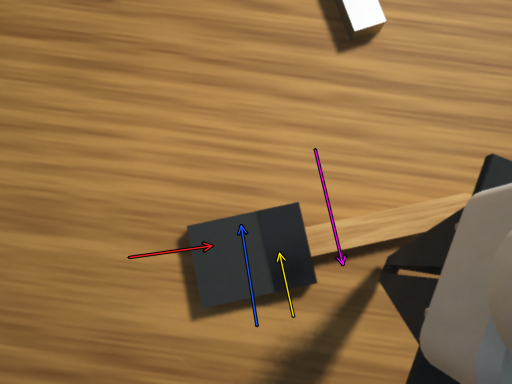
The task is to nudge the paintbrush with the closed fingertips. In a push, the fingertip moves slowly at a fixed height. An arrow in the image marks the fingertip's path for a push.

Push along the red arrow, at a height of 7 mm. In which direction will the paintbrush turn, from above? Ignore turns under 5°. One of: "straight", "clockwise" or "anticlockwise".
straight
